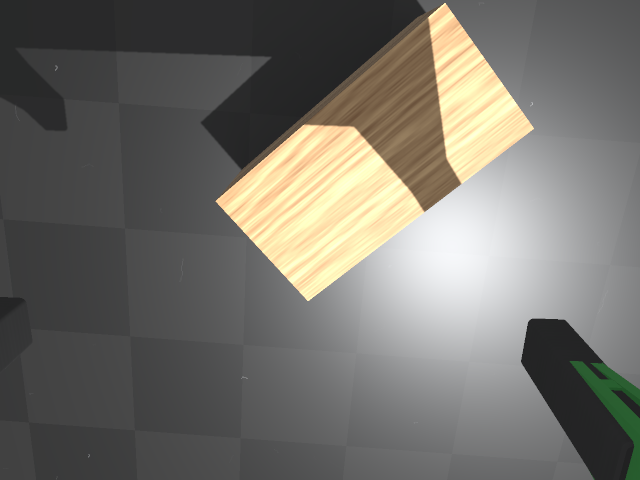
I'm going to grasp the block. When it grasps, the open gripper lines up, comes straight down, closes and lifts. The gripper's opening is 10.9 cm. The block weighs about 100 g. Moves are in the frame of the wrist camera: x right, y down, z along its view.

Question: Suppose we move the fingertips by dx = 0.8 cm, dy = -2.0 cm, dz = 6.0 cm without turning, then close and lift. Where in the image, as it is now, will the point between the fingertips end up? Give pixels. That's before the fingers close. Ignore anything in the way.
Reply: [316, 239]

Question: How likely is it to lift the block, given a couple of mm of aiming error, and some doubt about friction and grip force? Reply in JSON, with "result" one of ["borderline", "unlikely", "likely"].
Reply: {"result": "unlikely"}
